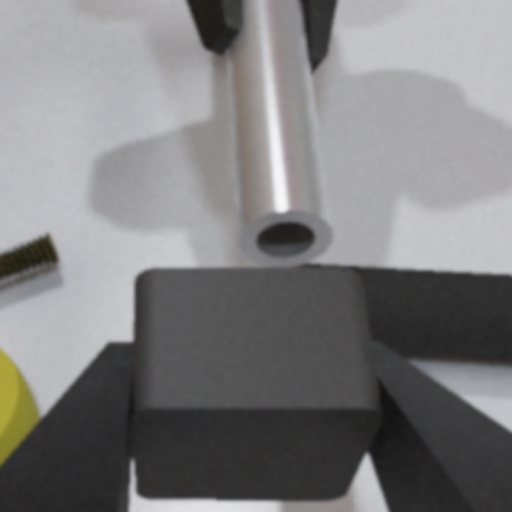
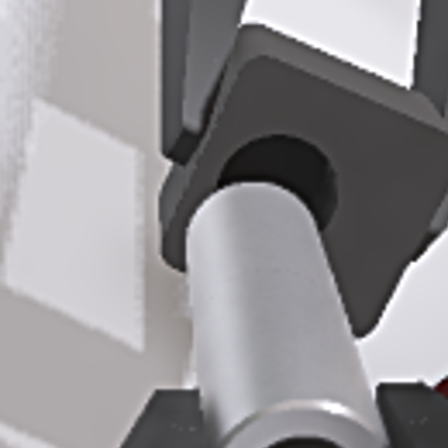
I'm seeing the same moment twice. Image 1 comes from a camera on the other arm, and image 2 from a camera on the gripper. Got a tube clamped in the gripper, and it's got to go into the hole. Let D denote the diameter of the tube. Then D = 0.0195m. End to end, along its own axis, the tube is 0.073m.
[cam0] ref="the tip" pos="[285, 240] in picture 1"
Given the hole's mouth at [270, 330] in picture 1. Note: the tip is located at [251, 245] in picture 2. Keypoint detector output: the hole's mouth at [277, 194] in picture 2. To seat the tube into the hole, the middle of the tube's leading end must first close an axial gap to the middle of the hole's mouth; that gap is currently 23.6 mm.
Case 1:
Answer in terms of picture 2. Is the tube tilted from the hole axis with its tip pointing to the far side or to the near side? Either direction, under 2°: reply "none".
none
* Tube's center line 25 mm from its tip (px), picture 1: [276, 151]
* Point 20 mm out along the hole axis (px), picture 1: [263, 246]
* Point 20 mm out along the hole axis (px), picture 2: [288, 234]
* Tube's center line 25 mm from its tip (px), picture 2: [265, 309]
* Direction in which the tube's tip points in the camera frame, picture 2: [-0.02, -0.36, 0.93]
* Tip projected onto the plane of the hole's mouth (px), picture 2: [241, 196]
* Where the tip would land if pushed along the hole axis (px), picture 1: [295, 337]
